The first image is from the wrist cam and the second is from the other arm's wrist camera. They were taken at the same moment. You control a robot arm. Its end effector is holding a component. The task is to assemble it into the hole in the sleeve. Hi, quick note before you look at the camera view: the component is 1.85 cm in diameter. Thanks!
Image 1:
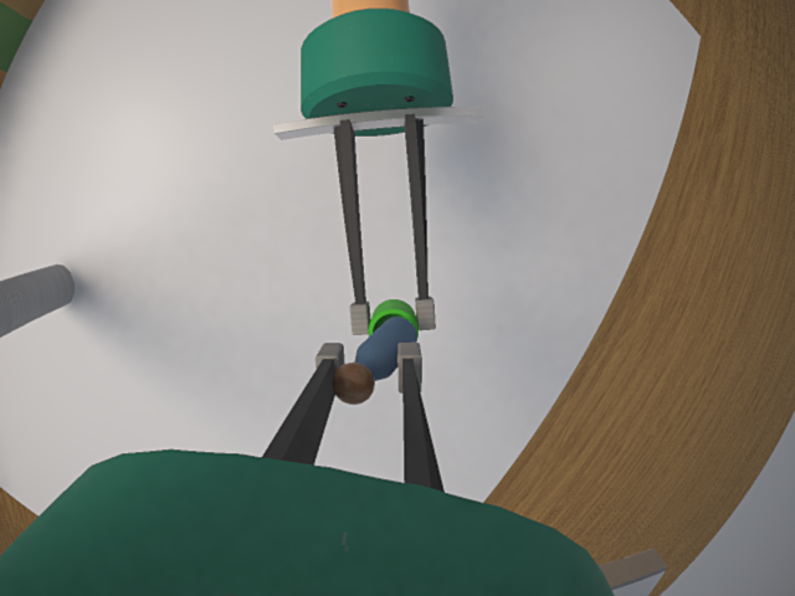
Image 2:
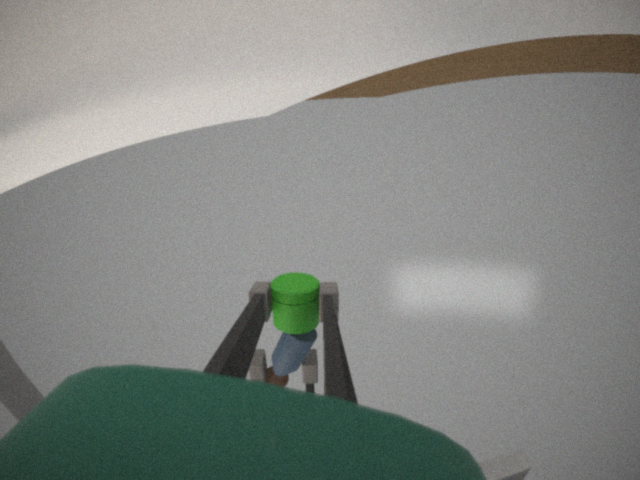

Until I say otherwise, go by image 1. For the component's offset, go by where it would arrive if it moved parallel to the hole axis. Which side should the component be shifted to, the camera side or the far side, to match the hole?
The far side, 1.5 mm.

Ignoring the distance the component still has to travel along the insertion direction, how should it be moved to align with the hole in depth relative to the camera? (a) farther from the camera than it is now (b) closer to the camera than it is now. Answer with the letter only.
a

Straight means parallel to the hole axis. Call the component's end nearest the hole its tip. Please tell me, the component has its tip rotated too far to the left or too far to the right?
Too far to the right.

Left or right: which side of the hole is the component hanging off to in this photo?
right

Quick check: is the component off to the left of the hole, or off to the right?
It's off to the right.

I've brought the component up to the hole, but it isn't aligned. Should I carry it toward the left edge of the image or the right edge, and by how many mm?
The left edge, 3.3 mm

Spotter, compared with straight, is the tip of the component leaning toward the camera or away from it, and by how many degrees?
Toward the camera, 9°
